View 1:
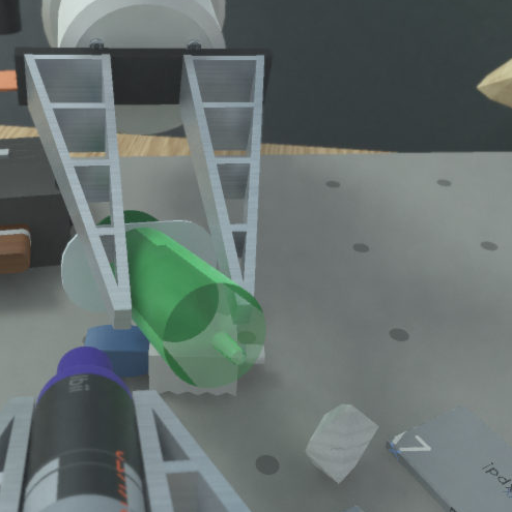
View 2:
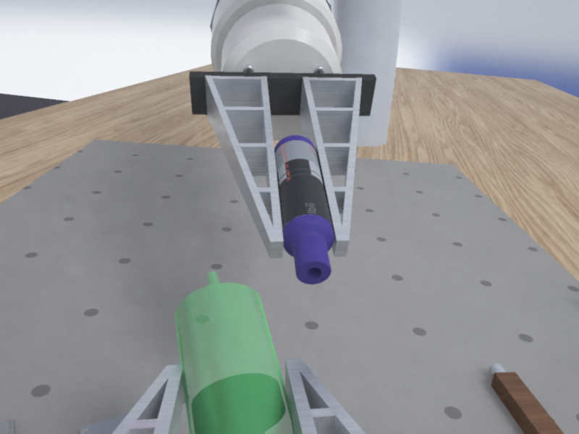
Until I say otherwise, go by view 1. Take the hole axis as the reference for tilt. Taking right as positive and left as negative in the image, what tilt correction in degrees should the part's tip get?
-11°

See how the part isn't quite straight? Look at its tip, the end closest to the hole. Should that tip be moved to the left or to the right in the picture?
Left

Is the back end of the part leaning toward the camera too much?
No

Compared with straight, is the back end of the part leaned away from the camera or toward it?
Away from the camera

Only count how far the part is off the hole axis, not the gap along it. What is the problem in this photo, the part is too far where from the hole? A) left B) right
B
